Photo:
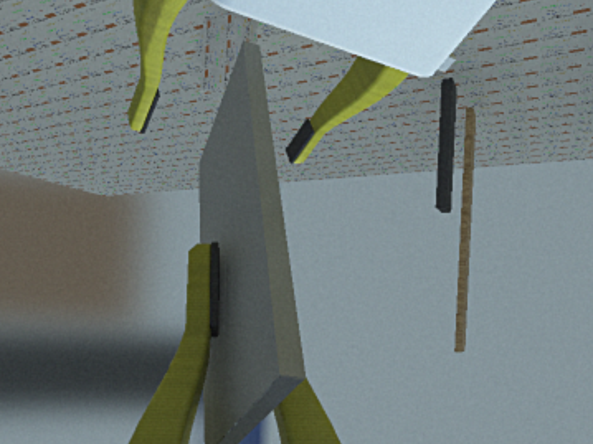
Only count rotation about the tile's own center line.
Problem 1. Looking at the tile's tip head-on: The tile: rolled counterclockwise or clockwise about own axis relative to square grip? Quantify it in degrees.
Counterclockwise, 18°

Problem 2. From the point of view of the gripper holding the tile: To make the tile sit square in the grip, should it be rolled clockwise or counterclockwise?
Counterclockwise

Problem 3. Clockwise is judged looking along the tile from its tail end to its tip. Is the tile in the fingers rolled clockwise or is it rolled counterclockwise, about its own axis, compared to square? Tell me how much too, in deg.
Clockwise, 18°

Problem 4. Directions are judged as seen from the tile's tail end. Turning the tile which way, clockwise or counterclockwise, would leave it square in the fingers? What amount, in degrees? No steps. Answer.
Counterclockwise, 18°
